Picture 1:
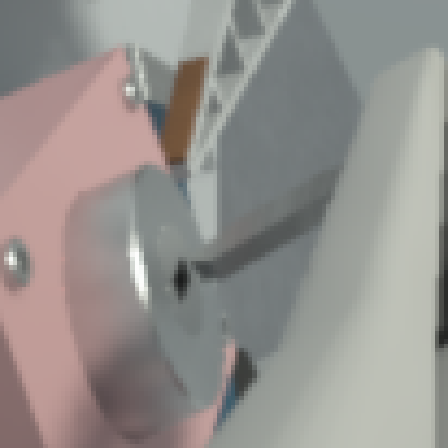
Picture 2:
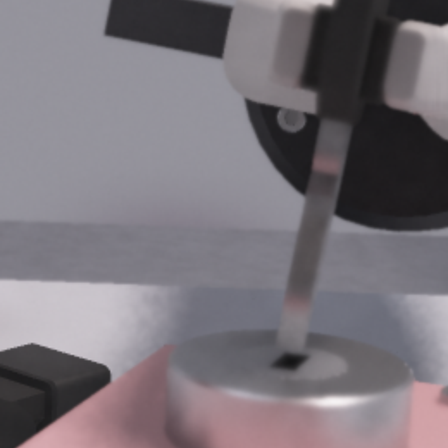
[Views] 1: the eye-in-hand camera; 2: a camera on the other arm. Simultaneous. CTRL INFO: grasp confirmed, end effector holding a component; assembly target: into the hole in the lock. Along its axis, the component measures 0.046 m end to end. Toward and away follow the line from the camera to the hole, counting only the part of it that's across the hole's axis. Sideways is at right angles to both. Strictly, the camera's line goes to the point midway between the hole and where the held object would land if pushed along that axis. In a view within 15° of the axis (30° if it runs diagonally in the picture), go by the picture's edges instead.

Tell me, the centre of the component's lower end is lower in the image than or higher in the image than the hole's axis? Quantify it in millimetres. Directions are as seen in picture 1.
0 mm
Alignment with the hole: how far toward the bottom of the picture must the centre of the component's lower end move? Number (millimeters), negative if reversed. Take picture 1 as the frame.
0
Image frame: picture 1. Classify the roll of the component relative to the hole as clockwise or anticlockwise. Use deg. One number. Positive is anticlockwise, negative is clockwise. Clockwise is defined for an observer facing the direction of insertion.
8
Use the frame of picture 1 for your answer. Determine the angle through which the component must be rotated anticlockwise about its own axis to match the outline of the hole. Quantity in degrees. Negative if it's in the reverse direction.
-8
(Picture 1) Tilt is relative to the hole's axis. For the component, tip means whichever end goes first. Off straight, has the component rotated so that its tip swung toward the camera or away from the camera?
Away from the camera
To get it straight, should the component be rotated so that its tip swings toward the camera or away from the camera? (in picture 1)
Toward the camera
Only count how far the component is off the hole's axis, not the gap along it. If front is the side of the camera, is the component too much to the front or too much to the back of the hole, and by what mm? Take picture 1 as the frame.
Too much to the back, 1 mm.
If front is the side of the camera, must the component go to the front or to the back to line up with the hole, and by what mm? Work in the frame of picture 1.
To the front, 1 mm.
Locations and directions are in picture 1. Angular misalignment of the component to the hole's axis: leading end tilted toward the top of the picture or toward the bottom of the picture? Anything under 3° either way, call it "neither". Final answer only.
Down
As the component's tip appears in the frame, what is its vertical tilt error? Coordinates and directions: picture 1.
Tip tilted down
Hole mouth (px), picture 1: [181, 279]
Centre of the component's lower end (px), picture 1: [198, 266]
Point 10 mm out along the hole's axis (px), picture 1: [263, 241]
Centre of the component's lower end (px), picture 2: [289, 348]
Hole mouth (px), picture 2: [290, 361]
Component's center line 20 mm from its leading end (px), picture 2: [328, 163]
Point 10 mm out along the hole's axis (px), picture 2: [295, 270]
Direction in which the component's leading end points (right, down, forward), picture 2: [-0.19, 0.98, 0.10]
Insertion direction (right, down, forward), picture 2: [-0.04, 0.99, 0.17]
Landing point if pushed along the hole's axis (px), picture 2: [288, 364]
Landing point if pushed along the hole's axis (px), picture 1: [182, 273]
